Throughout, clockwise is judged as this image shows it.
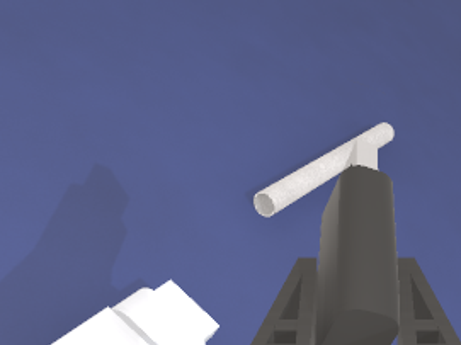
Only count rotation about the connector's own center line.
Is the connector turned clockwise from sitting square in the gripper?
yes
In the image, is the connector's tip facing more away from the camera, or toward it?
away
